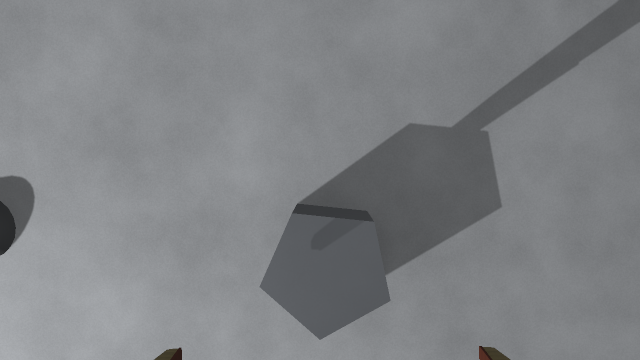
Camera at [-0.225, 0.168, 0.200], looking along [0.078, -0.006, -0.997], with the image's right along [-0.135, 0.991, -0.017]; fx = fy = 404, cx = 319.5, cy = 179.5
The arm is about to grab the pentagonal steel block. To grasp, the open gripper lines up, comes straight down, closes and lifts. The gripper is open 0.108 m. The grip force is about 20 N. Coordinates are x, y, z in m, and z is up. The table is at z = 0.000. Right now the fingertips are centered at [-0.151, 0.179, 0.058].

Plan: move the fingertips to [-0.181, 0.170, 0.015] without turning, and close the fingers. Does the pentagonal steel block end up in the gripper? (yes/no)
yes

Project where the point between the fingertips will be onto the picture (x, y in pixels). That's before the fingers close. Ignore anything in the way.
[317, 241]

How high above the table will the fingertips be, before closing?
0.015 m
